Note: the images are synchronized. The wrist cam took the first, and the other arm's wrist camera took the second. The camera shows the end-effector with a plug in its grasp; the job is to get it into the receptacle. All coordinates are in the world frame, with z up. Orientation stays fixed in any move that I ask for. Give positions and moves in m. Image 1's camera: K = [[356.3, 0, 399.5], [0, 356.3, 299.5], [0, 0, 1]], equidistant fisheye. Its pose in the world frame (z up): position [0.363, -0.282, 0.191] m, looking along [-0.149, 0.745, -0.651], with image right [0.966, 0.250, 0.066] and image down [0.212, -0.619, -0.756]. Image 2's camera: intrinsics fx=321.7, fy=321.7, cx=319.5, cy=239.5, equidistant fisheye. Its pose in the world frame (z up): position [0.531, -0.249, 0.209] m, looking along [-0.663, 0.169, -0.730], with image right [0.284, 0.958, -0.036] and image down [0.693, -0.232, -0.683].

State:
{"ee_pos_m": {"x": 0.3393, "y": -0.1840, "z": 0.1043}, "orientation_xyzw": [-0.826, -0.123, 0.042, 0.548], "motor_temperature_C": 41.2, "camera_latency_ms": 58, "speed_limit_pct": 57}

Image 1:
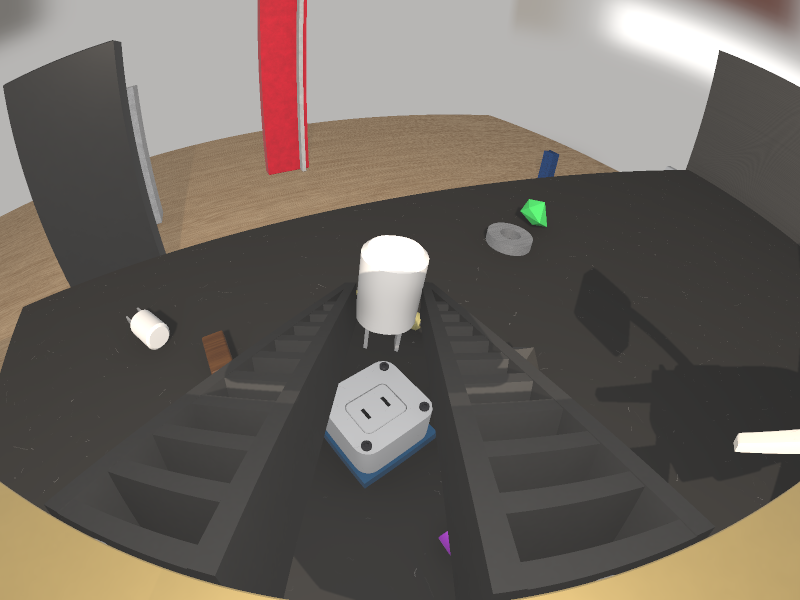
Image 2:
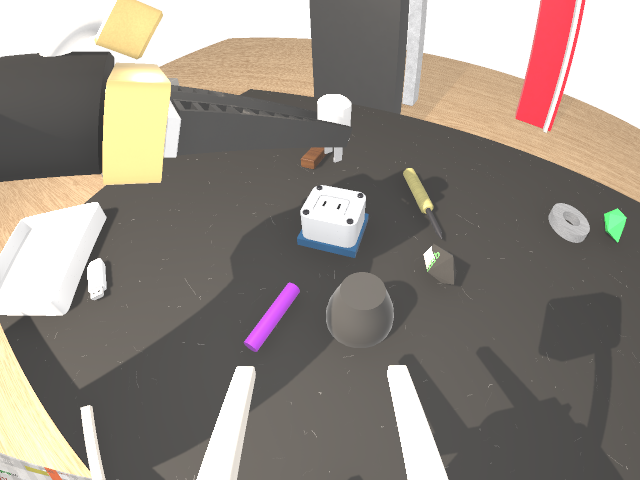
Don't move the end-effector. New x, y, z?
{"x": 0.3393, "y": -0.1840, "z": 0.1043}
